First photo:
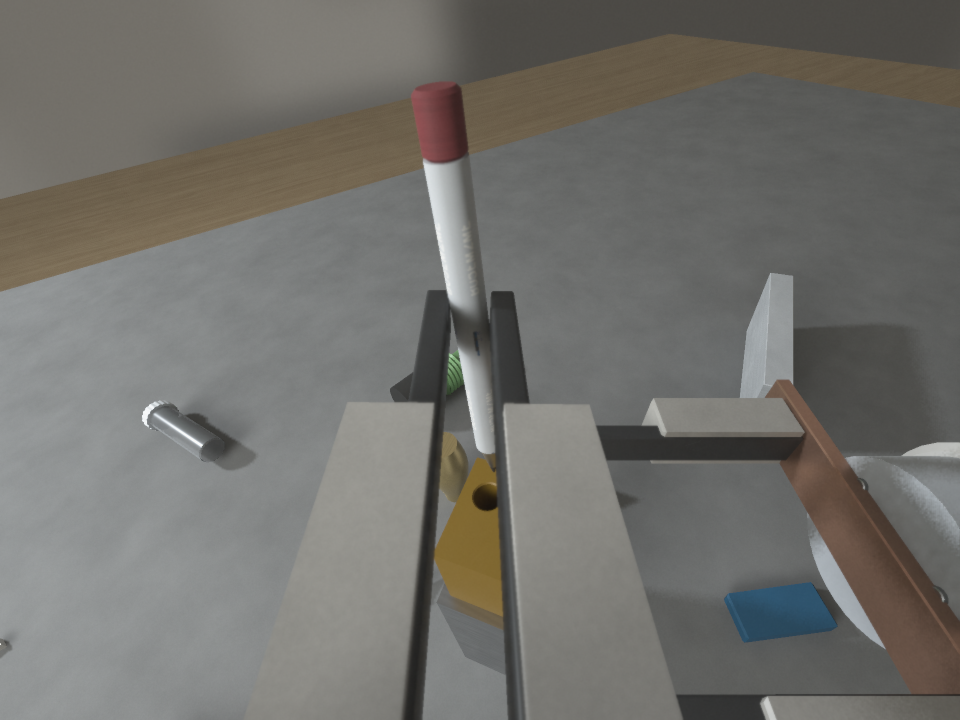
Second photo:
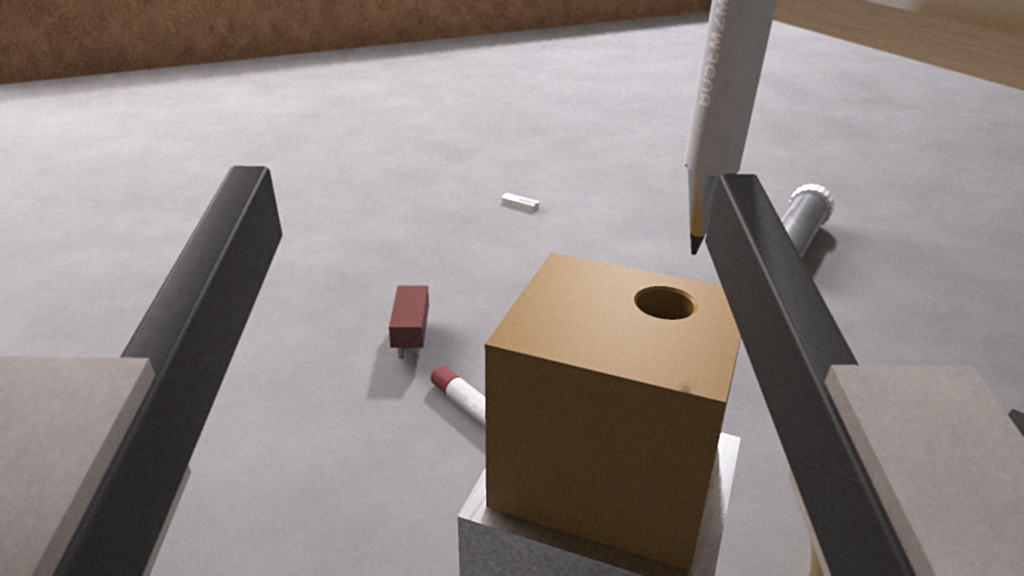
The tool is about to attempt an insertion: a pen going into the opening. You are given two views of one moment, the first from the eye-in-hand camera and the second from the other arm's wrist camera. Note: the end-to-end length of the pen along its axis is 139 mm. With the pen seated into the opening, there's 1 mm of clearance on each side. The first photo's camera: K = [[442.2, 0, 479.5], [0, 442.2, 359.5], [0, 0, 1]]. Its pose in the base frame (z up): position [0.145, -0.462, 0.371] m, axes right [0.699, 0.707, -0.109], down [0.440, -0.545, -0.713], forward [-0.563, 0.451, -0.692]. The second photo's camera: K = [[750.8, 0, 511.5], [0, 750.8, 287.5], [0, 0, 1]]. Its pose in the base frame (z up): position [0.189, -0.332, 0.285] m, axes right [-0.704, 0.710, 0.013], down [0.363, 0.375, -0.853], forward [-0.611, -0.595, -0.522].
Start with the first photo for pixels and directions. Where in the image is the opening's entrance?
(487, 496)

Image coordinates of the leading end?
(493, 471)

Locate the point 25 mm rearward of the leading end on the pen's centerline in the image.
(488, 433)

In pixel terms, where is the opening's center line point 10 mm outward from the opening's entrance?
(485, 484)

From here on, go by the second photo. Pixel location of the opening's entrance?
(665, 302)

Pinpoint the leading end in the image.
(693, 253)

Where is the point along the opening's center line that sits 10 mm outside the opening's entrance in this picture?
(671, 262)

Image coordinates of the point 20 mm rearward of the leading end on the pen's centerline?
(711, 162)

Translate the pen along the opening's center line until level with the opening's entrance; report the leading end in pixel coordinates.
(684, 312)

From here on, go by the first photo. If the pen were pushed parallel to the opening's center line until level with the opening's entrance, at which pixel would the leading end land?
(496, 488)

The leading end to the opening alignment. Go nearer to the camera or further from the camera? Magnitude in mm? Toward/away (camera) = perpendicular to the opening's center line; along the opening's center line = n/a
Nearer, 3 mm

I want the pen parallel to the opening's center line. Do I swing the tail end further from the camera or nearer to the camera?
Nearer

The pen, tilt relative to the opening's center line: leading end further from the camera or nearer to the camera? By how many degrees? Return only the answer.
Nearer, 2°

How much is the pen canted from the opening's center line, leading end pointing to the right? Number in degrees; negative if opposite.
0

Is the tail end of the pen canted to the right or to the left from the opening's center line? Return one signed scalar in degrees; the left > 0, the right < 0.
0

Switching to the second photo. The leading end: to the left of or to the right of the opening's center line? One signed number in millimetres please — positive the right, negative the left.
4

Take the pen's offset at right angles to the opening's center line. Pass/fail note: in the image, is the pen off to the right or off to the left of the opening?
Off to the right
